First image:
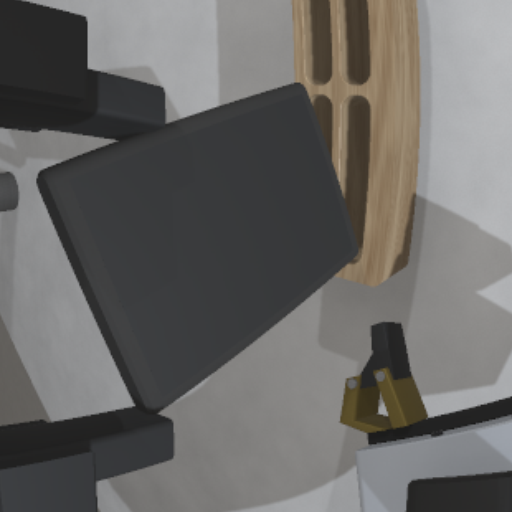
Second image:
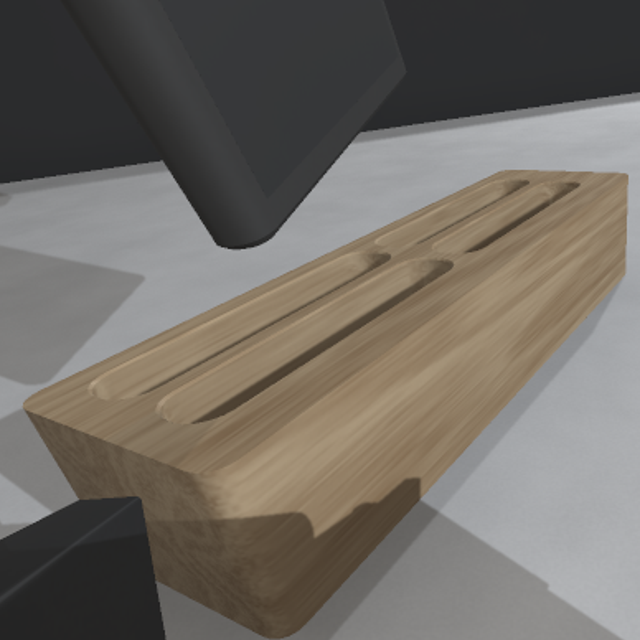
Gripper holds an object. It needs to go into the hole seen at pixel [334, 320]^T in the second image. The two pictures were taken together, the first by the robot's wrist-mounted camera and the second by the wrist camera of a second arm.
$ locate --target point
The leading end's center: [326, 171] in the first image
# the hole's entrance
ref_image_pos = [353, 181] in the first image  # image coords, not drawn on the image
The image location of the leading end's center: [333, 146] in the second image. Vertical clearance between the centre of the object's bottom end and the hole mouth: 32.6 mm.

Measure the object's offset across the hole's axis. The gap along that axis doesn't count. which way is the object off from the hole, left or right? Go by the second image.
right
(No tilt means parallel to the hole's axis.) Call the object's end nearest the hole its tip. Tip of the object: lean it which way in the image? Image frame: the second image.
Left
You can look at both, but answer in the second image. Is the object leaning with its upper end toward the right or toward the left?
Its upper end is leaning toward the left.
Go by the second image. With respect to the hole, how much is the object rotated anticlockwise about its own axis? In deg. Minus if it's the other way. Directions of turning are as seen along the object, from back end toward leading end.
16
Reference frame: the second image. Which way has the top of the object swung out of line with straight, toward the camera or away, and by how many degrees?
Toward the camera, 8°
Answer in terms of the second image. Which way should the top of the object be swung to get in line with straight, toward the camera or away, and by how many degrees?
Away from the camera, 8°
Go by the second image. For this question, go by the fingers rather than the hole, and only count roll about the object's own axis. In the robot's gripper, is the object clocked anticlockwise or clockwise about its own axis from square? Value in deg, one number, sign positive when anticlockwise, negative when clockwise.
-1
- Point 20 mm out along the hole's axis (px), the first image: [332, 184]
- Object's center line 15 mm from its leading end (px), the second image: [294, 57]
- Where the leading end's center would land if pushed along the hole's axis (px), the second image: [369, 310]
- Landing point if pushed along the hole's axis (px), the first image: [361, 167]
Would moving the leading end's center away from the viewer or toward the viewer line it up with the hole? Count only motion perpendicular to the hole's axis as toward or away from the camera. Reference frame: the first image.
Away
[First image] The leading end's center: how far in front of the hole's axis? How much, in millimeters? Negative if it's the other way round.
5.3
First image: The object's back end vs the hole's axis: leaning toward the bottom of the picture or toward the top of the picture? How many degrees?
13° down
